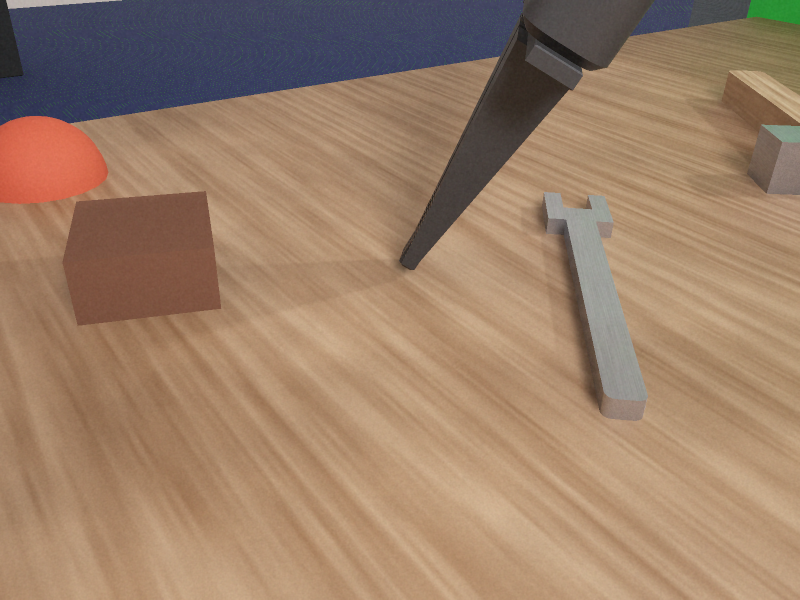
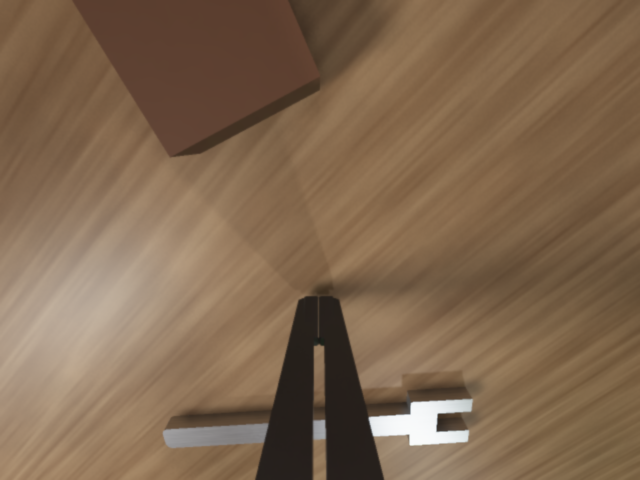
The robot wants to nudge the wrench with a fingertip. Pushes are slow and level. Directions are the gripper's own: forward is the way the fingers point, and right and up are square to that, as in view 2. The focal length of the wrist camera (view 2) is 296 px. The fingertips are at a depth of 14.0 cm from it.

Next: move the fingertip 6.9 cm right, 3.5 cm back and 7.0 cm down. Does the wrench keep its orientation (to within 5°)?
No.
